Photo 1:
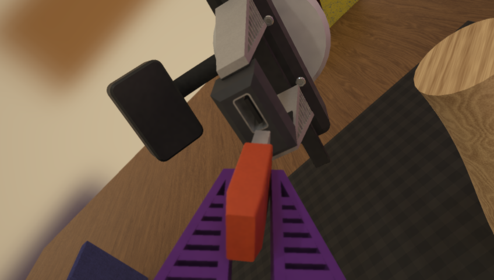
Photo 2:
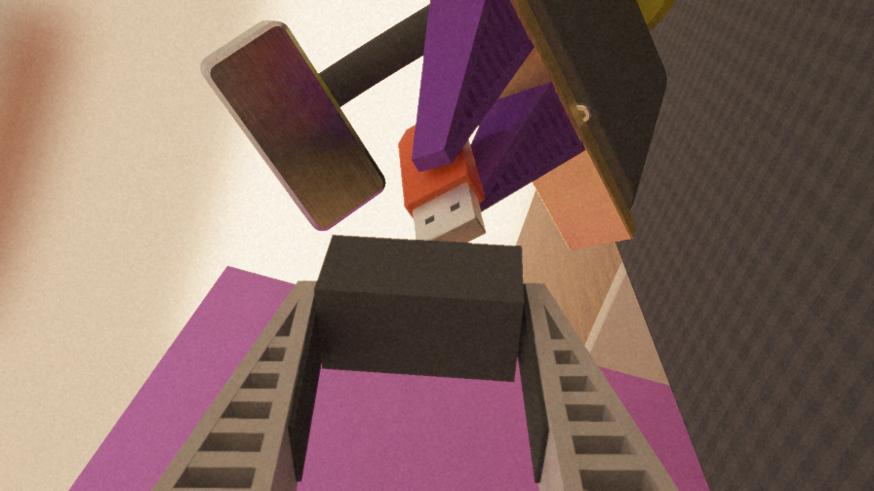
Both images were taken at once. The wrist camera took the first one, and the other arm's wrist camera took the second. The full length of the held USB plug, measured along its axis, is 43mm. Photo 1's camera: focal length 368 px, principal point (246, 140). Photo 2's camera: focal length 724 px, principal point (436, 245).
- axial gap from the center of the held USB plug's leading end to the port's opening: 10 mm
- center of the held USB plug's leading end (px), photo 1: (262, 149)
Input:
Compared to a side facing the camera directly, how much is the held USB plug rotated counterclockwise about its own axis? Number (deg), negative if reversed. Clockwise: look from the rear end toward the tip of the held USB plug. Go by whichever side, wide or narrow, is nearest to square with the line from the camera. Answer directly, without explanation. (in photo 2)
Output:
-20.0
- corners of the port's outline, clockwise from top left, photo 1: (233, 101), (247, 94), (267, 125), (253, 132)
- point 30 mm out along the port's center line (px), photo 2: (419, 180)
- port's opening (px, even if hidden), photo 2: (402, 273)
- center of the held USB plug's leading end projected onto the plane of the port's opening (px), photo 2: (447, 277)
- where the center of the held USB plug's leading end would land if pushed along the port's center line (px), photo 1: (263, 131)
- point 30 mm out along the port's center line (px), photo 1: (245, 168)
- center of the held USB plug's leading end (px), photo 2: (451, 240)
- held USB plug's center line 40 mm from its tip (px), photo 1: (242, 228)
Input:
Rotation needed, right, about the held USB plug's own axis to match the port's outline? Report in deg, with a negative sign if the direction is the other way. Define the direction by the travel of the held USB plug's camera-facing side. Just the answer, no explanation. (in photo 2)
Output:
30.3
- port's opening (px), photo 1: (250, 113)
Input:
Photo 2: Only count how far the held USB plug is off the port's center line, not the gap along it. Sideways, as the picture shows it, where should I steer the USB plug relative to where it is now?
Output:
Further left
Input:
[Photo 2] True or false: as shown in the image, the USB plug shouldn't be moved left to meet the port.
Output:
False
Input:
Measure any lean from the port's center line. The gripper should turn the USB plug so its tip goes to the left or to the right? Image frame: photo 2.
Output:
So the tip goes to the left.
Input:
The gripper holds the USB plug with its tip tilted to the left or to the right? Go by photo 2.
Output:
The tip is tilted to the right.
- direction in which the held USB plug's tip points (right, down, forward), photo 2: [0.09, 0.59, -0.80]
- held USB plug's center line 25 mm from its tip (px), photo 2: (438, 169)
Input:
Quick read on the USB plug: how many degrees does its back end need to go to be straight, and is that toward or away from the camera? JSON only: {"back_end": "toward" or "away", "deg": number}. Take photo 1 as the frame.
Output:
{"back_end": "away", "deg": 8.1}
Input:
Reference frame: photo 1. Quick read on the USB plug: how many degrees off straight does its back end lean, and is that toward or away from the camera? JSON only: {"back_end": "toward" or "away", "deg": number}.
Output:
{"back_end": "toward", "deg": 8.1}
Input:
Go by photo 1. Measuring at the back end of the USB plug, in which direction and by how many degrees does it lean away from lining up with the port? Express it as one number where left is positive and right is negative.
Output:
+5.0°
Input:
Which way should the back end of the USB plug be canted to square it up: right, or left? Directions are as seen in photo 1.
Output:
It should be canted right.
